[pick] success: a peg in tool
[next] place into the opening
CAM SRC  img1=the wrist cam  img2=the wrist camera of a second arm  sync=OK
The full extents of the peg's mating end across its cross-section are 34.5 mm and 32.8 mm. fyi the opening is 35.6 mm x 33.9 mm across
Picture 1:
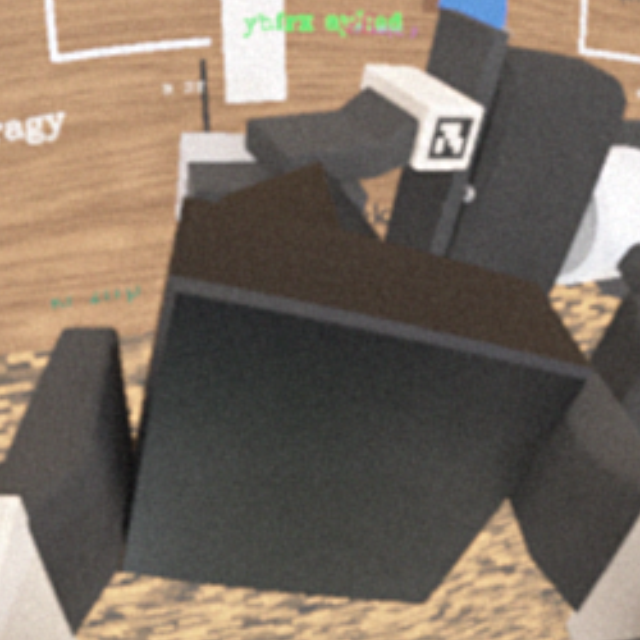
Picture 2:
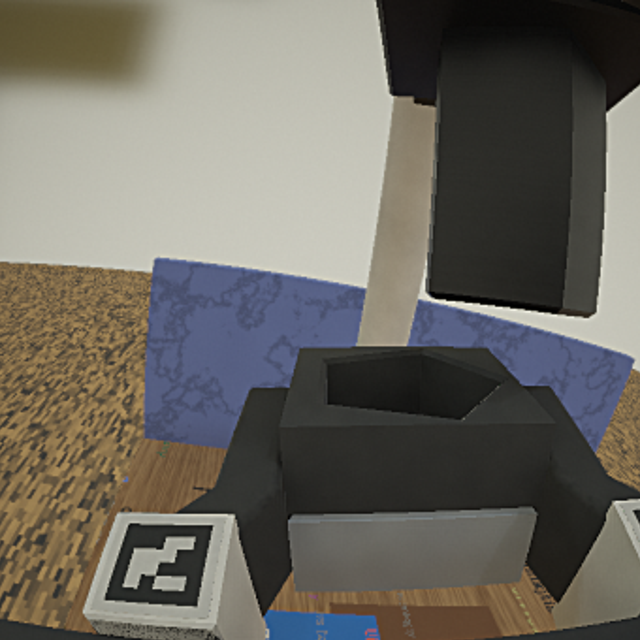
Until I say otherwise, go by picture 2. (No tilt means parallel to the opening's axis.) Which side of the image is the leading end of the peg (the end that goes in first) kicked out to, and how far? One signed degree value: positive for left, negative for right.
2°
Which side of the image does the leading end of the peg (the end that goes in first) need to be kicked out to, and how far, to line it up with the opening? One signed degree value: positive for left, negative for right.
-2°
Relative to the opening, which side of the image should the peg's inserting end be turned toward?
Right
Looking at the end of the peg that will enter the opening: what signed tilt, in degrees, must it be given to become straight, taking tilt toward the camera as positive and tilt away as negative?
-10°
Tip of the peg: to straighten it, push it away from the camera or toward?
Away
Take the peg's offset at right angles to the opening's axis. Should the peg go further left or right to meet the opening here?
left
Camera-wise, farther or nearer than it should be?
Farther
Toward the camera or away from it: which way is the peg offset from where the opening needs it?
Away
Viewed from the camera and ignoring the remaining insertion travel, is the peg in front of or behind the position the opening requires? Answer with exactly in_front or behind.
behind
